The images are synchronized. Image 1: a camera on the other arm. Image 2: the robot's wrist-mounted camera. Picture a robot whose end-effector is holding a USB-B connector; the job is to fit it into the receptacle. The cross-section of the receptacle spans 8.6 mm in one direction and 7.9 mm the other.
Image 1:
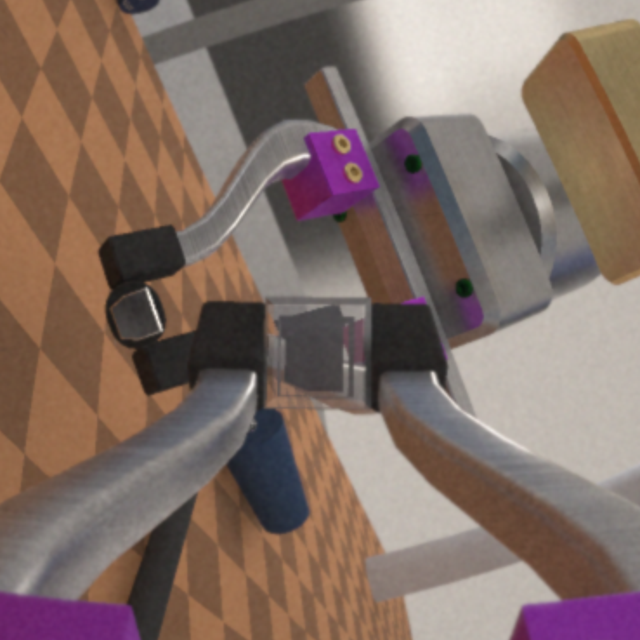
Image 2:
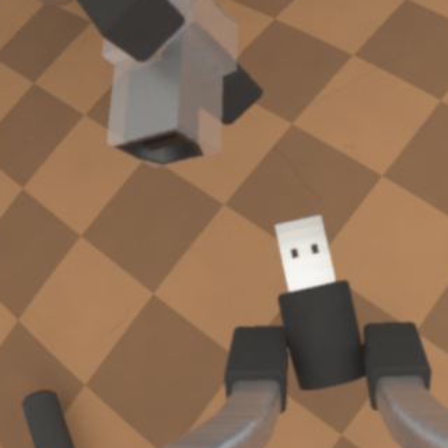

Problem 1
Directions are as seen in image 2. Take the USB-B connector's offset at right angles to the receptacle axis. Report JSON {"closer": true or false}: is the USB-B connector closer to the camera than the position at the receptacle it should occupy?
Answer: {"closer": false}
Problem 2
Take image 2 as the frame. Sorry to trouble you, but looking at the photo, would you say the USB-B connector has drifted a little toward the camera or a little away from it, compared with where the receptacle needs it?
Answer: away
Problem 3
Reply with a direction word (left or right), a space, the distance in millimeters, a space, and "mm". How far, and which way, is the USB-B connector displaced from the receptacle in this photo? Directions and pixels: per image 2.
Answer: right 21 mm
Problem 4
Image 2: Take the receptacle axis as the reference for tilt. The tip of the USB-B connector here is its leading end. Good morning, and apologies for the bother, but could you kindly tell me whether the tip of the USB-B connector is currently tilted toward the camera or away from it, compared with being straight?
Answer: Toward
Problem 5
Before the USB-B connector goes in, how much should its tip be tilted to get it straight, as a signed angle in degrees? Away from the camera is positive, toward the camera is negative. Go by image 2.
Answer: +8°
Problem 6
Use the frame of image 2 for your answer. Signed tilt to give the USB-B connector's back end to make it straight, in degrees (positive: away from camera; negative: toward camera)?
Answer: -8°
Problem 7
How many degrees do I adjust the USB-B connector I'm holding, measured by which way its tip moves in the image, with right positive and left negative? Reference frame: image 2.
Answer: 12°
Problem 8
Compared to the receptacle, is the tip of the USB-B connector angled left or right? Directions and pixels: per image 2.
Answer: Left.
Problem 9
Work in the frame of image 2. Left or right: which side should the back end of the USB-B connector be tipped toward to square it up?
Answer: Left
